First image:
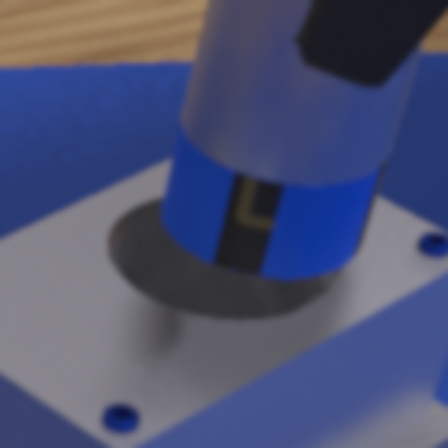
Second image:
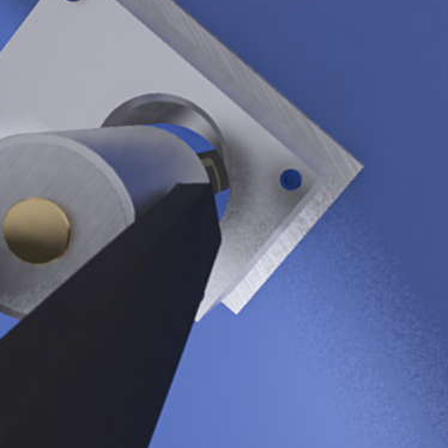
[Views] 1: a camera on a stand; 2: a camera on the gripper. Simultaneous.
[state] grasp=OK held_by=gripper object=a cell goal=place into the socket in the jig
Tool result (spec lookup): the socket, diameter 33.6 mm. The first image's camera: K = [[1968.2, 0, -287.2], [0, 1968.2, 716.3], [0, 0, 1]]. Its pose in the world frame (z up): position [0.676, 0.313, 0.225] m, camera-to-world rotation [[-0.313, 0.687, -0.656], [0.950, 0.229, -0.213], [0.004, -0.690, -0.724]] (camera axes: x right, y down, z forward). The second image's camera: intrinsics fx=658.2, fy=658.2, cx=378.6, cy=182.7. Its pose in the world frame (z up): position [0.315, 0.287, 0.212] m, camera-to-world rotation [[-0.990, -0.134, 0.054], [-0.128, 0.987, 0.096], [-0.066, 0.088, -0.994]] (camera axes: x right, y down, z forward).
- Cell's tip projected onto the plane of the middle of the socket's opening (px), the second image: (172, 185)
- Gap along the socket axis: 4 mm
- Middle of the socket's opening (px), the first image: (220, 254)
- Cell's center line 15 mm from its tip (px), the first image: (282, 142)
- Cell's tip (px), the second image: (166, 186)
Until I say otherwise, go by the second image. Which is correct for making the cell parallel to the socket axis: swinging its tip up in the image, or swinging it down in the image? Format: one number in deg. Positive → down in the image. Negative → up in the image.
2
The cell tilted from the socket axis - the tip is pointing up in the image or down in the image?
Up
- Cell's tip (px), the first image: (260, 225)
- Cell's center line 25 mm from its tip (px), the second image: (127, 200)
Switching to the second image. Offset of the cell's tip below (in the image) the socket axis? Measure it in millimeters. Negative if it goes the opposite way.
6
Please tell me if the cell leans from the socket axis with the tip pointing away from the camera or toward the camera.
Away
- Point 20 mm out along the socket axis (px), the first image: (244, 145)
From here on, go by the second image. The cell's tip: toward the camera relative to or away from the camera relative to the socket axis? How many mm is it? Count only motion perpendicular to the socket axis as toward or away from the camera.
2 mm toward
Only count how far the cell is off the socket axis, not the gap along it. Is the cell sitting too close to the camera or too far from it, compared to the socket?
Too close
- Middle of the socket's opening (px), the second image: (159, 164)
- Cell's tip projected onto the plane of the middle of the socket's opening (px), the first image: (255, 246)
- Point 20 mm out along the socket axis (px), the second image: (126, 169)
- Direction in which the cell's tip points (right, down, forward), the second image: [0.03, -0.12, 0.99]
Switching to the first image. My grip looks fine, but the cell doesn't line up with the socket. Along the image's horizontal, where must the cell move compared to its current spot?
To the left of it.
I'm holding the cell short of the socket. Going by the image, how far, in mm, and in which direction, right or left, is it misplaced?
5 mm, right
